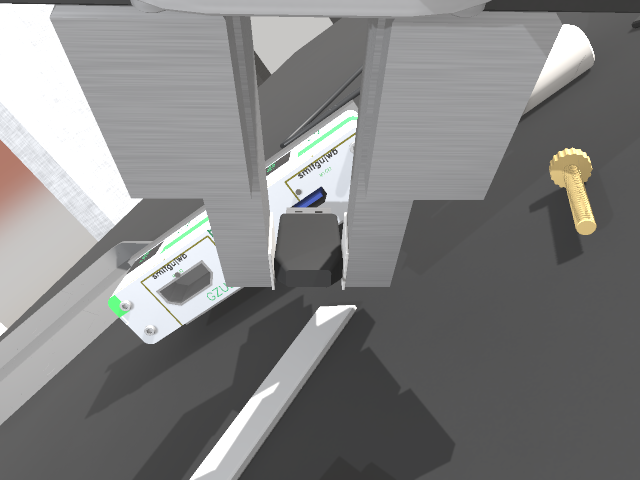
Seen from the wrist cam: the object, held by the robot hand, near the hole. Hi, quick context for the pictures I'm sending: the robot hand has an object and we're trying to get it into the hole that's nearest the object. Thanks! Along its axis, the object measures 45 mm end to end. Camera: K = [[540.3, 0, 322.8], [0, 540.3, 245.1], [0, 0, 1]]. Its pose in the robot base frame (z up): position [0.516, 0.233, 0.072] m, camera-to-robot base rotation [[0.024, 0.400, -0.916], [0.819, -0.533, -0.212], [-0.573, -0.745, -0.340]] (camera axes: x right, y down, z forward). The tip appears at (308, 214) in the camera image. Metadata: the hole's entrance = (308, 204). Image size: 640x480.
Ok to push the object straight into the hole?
No. Turn the object 36° anticlockwise, as seen from its back end. Then guide it straight in.

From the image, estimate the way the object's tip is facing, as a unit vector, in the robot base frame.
[-1.00, 0.00, 0.00]

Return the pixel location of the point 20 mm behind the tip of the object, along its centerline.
(308, 238)

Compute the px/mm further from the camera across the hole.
2.8

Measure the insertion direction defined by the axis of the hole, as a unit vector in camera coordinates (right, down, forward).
[-0.02, -0.40, 0.92]

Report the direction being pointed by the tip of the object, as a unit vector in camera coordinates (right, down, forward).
[-0.02, -0.40, 0.92]

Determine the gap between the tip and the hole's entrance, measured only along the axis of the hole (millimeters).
9.5

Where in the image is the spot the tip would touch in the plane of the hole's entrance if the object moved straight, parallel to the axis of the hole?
(308, 204)
